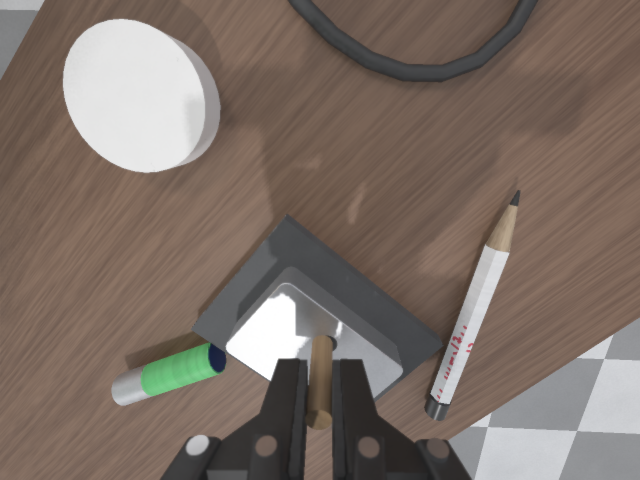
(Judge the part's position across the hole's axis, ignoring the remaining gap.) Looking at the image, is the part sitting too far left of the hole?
Yes
